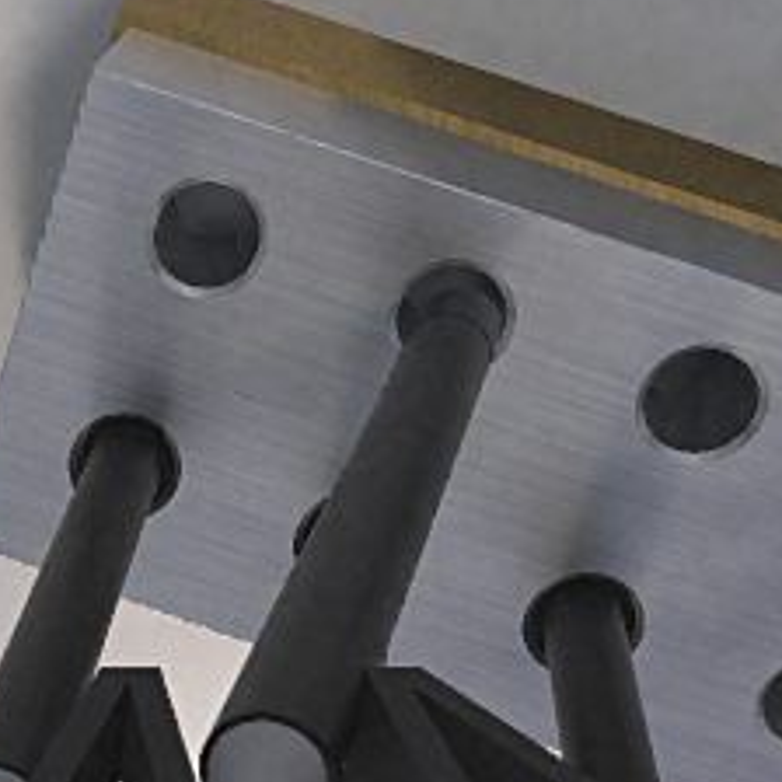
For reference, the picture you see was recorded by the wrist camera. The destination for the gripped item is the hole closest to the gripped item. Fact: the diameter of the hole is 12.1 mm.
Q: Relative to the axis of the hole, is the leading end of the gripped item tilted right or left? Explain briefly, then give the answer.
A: Leading end at [460, 325]
50 mm back along its center line: [393, 479]
If it were straight, that would be at [472, 485]
The difference has a component of 77.8 px left
At about 11.77 px/mm, that's 77.8 / 11.77 = 6.6 mm
Its back end leans asin(6.6 / 50) = 8° that way, so its leading end points right
=> Right
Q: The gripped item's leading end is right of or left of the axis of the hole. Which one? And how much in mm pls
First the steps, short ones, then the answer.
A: Leading end at [460, 325], hole at [451, 320]
Gap along the axis ≈ 2.7 mm
Pushed straight in, it lands at [459, 318]
Its miss has a component of 8.5 px right
Scale that way ≈ 9.34 px/mm
Offset = 8.5 / 9.34 = 0.9 mm
=> 0.9 mm right
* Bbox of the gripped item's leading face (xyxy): [427, 294, 493, 356]
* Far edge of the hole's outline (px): [454, 372]
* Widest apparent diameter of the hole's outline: 114 px
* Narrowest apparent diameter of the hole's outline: 103 px
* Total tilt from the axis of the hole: 8°
